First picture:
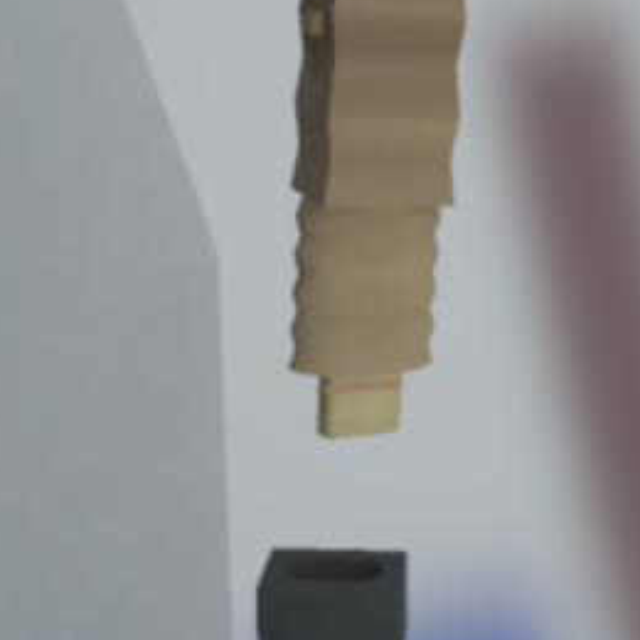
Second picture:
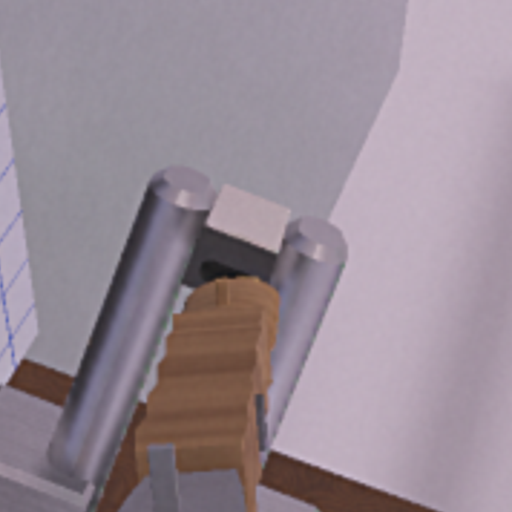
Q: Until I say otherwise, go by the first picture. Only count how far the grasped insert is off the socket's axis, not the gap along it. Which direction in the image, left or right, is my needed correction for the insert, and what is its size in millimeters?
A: Left, 1.7 mm
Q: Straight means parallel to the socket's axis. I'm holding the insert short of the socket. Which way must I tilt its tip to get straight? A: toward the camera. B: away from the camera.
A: B
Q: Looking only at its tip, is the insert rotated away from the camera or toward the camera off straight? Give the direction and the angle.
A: Toward the camera, 2°
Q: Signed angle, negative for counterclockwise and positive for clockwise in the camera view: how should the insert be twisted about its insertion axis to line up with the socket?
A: 26°
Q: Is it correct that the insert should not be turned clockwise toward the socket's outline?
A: No
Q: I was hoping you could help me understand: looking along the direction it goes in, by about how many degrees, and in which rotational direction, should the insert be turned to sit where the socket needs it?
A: 26° clockwise
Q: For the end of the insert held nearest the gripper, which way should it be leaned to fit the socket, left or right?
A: left
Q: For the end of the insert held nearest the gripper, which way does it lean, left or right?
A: right
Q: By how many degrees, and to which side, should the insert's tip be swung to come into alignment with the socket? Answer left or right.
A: 3 degrees, right
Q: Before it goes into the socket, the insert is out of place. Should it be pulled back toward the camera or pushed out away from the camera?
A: Pulled back
